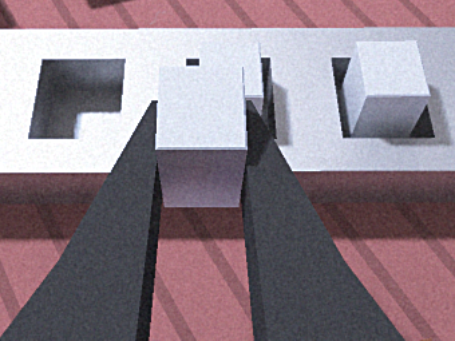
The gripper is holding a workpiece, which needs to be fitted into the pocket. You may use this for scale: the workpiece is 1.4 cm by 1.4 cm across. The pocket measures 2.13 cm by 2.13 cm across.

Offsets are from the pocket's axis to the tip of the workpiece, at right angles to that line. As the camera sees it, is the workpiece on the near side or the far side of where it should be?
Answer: the near side
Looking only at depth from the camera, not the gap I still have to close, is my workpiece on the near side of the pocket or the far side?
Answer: It's on the near side.
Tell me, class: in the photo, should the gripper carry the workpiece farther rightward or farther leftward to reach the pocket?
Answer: It should carry it farther leftward.
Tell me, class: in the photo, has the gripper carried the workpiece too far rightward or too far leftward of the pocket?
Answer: It has carried it too far rightward.
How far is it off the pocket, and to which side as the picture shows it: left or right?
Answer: 22.5 mm to the right
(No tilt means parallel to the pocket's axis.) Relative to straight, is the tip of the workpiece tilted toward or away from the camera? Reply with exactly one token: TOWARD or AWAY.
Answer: AWAY
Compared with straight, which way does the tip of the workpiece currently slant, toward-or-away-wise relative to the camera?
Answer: Away from the camera
